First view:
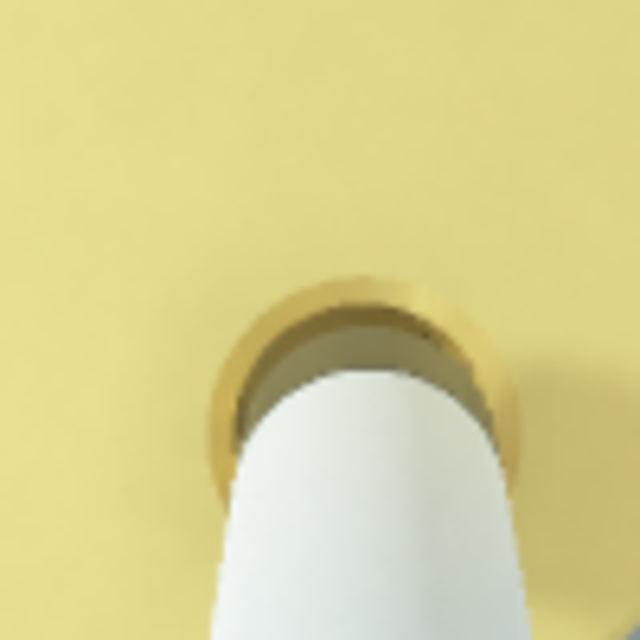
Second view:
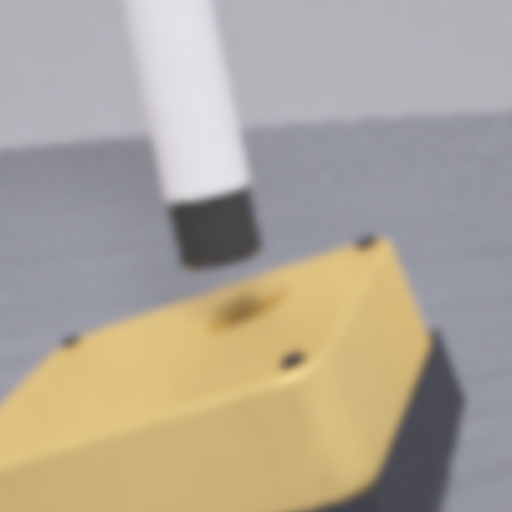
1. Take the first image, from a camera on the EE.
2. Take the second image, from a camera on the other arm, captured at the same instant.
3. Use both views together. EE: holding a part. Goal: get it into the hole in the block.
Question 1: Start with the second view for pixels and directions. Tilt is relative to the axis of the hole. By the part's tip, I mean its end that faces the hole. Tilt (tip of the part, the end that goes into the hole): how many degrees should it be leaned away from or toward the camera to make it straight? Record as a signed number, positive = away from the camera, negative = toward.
2°
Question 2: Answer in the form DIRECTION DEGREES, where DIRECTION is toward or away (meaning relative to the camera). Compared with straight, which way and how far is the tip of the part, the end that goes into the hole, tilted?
toward 2
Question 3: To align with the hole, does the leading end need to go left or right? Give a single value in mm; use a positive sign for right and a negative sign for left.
-0.5
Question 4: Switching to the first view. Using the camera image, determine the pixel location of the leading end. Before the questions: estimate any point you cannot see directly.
[368, 447]
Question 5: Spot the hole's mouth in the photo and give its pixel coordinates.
[364, 434]
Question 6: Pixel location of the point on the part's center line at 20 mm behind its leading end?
[369, 526]
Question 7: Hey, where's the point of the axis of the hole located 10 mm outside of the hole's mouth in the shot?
[372, 440]
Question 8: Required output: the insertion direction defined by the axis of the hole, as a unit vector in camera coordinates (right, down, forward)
[0.00, -0.02, 1.00]
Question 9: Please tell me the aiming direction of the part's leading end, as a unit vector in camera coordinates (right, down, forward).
[0.05, -0.22, 0.97]
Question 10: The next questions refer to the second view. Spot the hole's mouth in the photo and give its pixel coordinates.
[241, 309]
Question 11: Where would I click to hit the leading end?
[222, 260]
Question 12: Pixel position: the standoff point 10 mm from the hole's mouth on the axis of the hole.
[221, 265]
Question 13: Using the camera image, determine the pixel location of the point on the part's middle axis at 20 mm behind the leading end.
[201, 164]
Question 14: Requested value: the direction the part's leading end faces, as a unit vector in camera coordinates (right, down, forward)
[0.20, 0.93, 0.31]
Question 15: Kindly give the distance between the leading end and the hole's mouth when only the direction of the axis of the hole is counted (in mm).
10.9
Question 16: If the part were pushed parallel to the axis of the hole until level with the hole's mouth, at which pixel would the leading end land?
[243, 308]
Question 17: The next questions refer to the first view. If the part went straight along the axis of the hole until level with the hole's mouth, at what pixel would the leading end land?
[360, 440]
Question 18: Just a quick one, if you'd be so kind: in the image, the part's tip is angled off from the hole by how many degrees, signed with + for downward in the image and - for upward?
-11°
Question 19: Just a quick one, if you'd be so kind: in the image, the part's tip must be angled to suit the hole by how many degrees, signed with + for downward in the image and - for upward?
+11°
